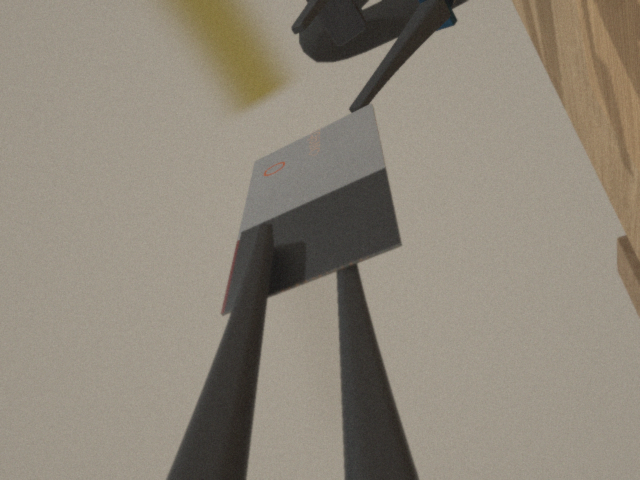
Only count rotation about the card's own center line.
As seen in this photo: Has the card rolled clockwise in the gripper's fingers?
no
